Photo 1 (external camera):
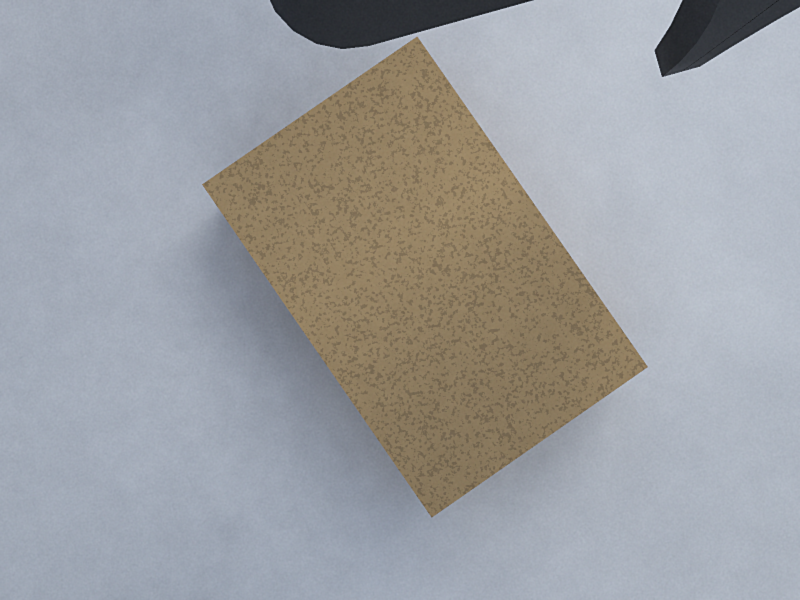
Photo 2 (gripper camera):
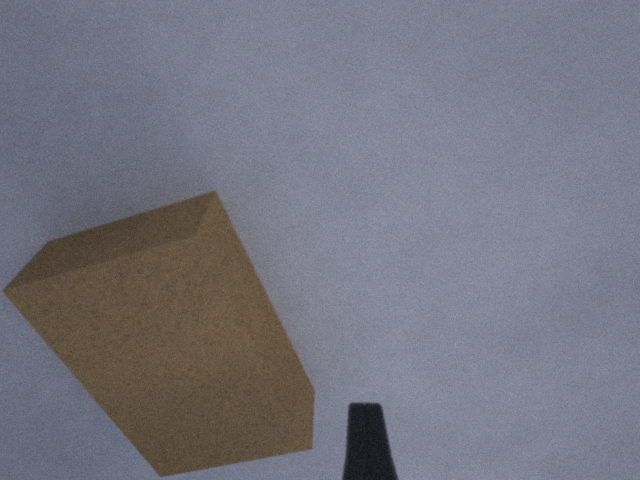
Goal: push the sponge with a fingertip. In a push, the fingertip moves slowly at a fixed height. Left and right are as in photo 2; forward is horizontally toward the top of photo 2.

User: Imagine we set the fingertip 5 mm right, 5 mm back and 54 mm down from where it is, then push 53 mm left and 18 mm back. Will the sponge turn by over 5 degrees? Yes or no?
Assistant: No
